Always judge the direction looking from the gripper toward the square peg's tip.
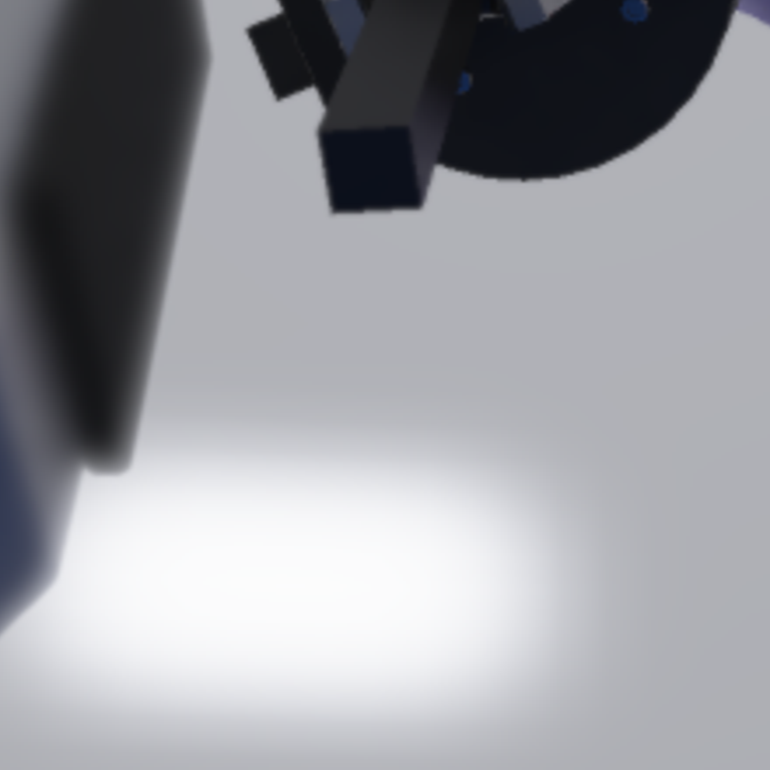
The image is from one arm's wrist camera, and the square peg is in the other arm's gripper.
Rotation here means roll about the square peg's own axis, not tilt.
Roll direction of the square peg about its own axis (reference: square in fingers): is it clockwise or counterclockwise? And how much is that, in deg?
Counterclockwise, 18 degrees
